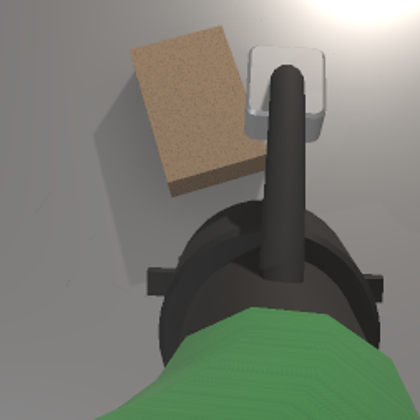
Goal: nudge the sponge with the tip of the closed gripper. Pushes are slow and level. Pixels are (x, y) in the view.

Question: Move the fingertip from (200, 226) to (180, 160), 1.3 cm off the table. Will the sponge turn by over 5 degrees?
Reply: Yes.
